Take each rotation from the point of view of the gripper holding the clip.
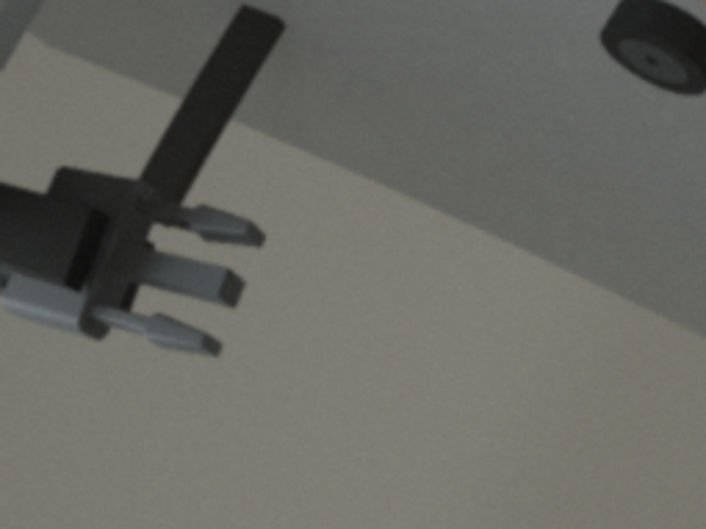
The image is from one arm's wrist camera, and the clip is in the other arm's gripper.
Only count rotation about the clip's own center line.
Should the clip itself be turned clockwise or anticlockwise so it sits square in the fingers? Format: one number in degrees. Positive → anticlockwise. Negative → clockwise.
-4

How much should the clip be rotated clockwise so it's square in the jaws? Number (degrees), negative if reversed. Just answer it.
+4
